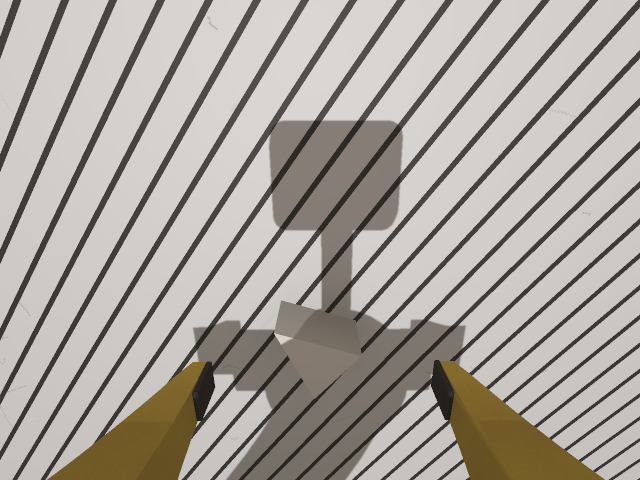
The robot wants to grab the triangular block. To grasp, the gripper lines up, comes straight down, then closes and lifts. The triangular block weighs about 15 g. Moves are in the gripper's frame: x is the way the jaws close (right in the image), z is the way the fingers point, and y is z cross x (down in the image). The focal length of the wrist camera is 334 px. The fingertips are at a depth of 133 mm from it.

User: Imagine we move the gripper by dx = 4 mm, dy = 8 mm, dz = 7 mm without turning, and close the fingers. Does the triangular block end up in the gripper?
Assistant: No.
